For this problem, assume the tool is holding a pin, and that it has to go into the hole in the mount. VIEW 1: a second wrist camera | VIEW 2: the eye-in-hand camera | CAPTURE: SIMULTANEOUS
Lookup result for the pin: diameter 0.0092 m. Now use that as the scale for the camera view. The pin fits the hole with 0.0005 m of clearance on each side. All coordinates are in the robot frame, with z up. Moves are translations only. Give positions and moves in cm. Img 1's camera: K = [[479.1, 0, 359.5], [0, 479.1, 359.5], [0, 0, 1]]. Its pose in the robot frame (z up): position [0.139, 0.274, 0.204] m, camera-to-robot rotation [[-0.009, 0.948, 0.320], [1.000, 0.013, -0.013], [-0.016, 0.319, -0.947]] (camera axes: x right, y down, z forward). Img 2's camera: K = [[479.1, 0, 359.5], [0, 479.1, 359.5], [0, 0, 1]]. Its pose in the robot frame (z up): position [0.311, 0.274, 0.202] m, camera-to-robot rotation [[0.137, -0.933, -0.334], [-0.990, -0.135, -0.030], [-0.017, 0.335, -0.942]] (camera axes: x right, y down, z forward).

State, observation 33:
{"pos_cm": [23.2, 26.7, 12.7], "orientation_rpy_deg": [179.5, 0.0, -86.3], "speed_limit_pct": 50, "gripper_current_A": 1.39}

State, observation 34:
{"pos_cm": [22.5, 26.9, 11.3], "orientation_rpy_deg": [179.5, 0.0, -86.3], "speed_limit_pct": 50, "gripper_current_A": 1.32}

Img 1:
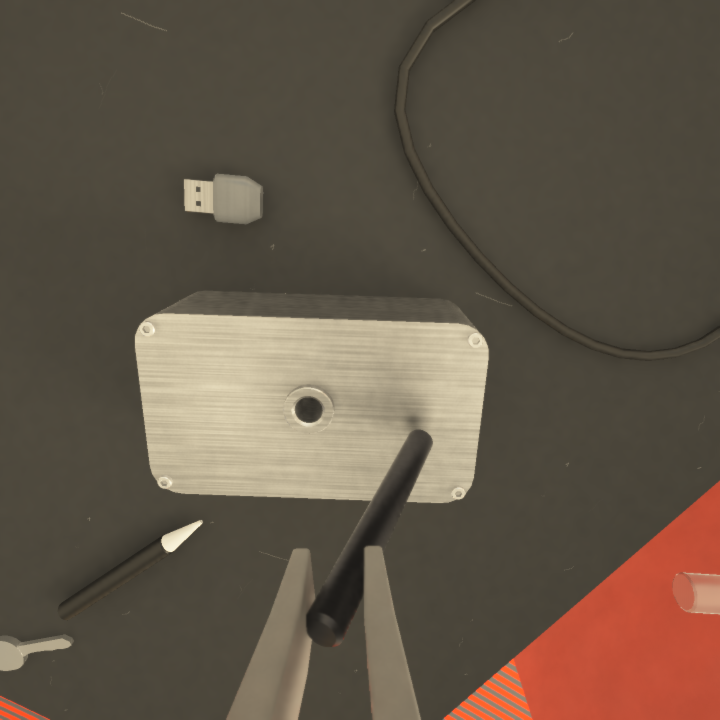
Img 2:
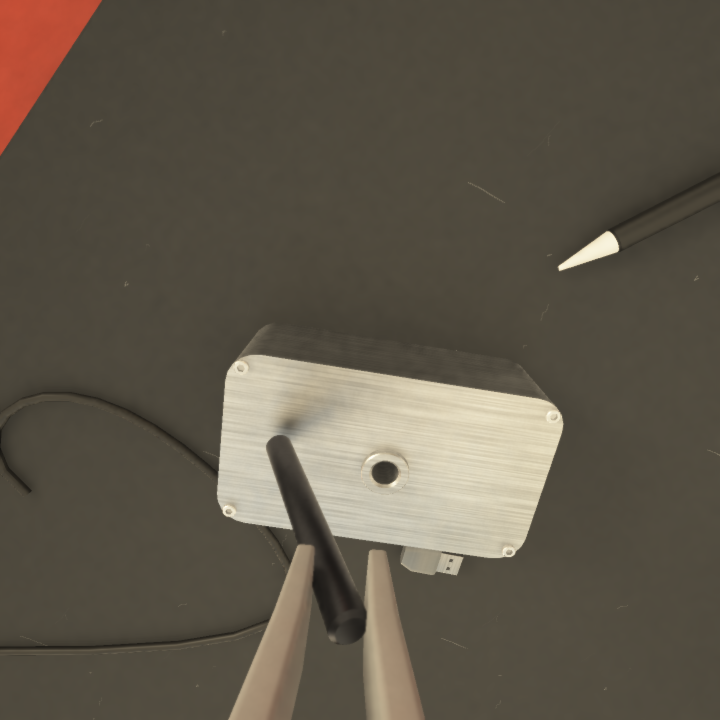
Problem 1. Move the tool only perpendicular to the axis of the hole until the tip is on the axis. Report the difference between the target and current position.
[-0.9, -4.1, 0.0]
